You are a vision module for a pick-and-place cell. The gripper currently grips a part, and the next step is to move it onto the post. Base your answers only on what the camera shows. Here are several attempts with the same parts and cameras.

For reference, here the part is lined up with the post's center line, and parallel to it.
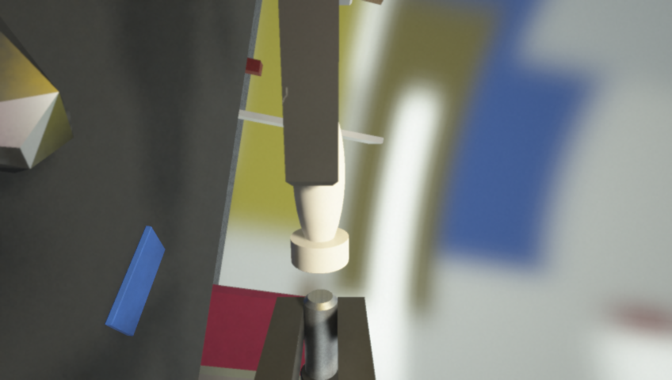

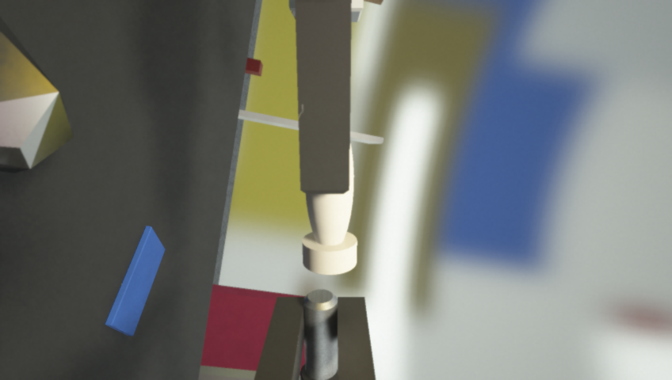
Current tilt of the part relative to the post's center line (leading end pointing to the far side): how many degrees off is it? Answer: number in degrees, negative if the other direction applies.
0
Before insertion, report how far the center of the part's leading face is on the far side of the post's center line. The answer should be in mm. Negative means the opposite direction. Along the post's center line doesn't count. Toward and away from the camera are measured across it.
8

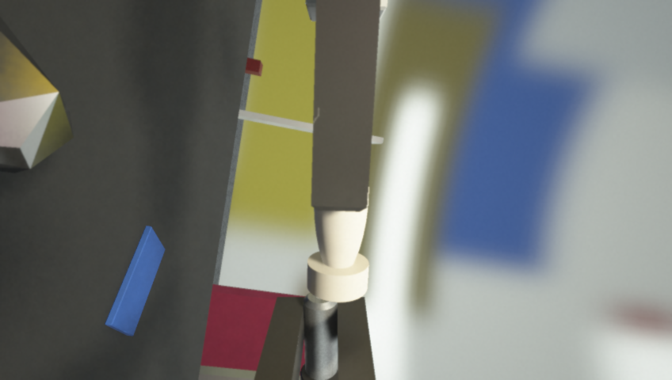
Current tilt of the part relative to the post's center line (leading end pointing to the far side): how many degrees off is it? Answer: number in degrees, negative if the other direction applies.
-2
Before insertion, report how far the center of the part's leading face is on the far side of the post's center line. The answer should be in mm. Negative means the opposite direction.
-9

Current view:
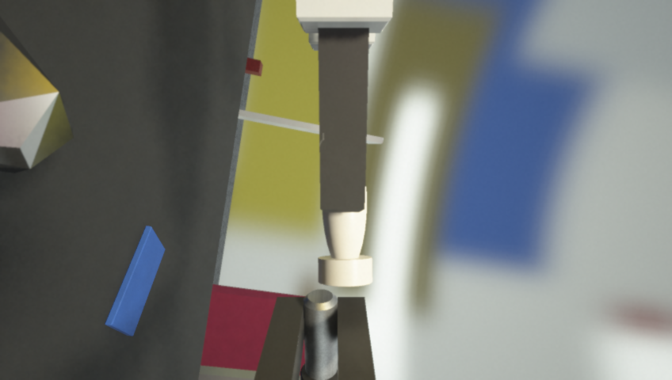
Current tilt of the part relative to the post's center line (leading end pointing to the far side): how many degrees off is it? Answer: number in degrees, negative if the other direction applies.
-21
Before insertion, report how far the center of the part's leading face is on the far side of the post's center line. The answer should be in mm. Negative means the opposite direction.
4

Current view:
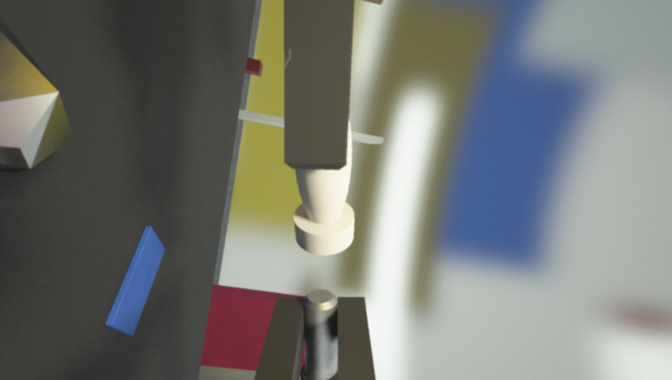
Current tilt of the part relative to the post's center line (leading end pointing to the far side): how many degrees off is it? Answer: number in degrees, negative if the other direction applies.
19
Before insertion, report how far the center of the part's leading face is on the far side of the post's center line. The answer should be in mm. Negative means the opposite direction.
1
